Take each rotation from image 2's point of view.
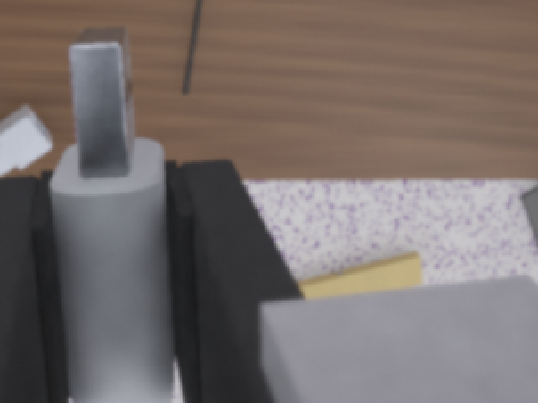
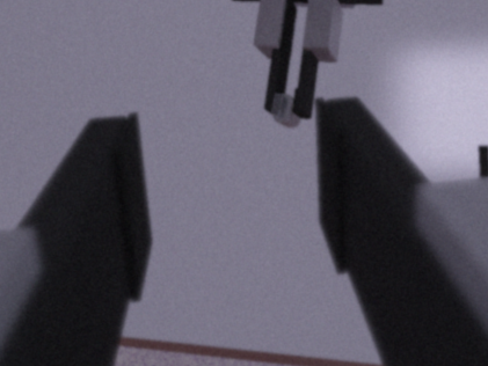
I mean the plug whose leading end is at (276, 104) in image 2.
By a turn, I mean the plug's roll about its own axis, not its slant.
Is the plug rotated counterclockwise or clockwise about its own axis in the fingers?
clockwise
